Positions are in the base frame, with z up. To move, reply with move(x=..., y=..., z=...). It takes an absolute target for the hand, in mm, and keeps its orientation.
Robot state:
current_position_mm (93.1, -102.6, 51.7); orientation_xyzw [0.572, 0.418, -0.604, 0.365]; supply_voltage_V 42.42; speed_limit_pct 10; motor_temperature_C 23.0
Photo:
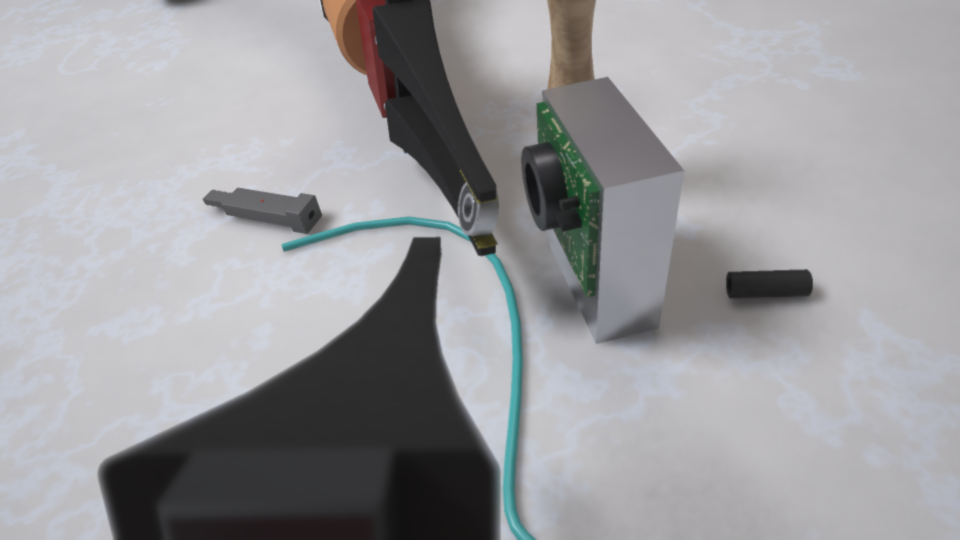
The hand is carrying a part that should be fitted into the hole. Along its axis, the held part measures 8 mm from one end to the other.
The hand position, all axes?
(93.1, -102.6, 51.7)
